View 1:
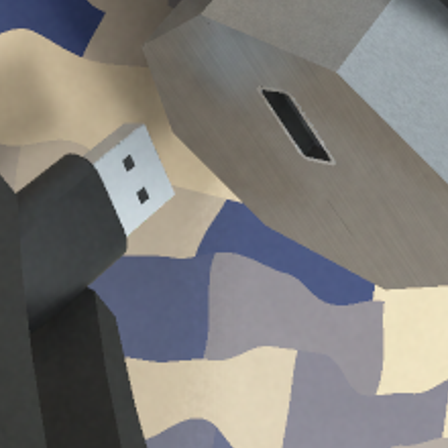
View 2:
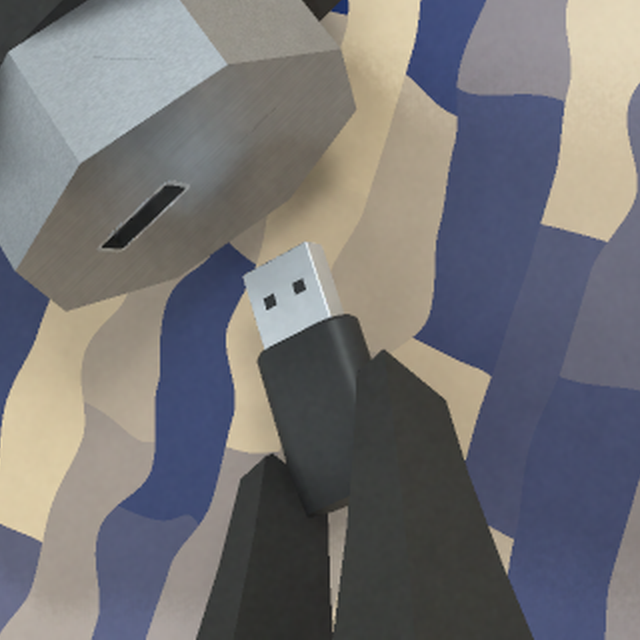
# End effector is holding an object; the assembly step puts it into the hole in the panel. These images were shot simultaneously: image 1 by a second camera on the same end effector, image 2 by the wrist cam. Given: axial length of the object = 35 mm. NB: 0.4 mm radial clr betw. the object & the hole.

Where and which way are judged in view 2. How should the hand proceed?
Tilt the object's tail end 17° to the right, pivoting on its tip. Roll it 3° clockwise, as seen from its tail end. Shift the object 12.4 mm to the left and 22.3 mm nearer to the camera. Then guide it straight in.
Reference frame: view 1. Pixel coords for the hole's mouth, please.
[296, 125]
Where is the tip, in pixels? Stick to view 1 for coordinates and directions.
[150, 158]
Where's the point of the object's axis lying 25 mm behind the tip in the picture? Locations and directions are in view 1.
[33, 255]
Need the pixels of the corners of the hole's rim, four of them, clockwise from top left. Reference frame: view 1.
[259, 88], [287, 93], [333, 162], [304, 156]
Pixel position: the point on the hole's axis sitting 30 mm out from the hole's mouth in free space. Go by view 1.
[162, 300]
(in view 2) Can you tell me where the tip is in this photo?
[281, 259]
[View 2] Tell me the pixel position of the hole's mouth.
[143, 217]
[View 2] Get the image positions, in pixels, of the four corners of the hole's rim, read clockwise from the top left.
[99, 247], [165, 183], [186, 187], [122, 249]
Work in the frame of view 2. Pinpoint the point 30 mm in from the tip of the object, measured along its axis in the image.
[345, 461]
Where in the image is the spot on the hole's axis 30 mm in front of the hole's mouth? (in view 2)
[267, 404]
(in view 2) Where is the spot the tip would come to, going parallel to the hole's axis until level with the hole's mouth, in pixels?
[250, 215]
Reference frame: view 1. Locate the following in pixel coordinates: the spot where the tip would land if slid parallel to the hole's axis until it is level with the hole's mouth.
[184, 116]
